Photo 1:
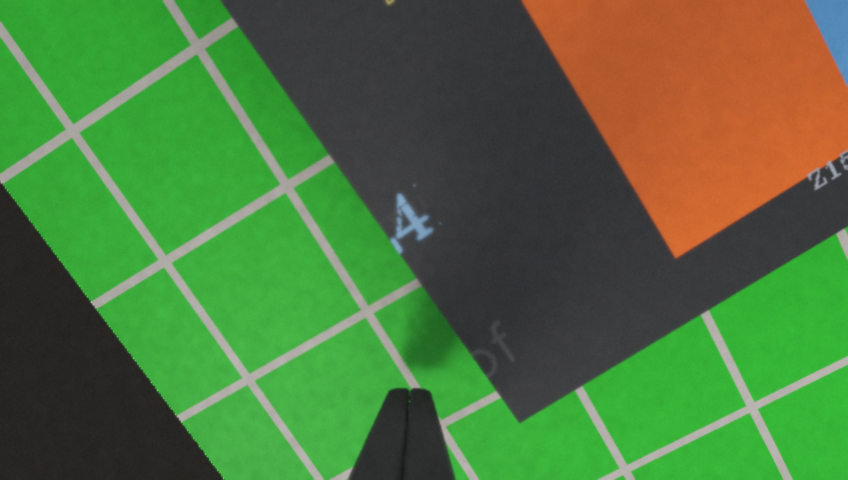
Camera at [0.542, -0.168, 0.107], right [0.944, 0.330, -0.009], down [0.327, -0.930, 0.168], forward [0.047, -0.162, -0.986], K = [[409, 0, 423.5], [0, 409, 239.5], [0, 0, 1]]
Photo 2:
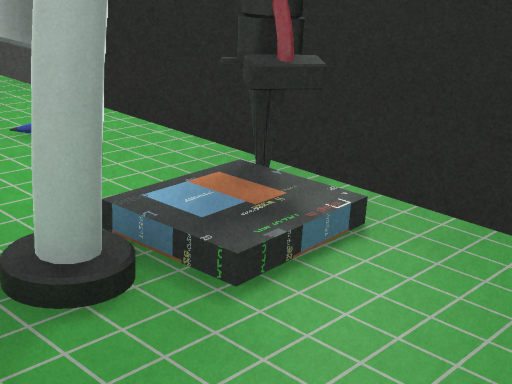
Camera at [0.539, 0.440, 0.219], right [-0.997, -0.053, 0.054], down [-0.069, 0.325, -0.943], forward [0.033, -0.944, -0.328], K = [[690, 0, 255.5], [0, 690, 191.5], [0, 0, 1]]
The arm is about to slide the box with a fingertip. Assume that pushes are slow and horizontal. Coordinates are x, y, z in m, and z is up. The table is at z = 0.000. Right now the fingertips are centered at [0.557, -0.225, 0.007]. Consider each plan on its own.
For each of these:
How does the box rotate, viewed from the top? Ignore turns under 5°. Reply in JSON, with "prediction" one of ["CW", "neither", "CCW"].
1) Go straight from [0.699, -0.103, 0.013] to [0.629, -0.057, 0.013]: {"prediction": "CCW"}
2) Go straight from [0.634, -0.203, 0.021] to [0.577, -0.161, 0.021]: {"prediction": "CW"}
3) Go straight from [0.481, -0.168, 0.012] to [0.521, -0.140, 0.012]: {"prediction": "neither"}
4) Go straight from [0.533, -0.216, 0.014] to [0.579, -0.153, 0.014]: {"prediction": "CCW"}
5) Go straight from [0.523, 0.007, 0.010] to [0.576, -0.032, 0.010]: {"prediction": "CW"}
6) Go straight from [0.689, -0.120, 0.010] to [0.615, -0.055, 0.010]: {"prediction": "CCW"}
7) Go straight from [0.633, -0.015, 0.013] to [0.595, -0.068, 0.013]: {"prediction": "neither"}
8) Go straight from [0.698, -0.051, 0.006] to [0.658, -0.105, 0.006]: {"prediction": "CW"}
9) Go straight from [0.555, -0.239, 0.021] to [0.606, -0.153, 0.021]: {"prediction": "CCW"}
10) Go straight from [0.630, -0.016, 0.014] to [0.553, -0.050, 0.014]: {"prediction": "CCW"}
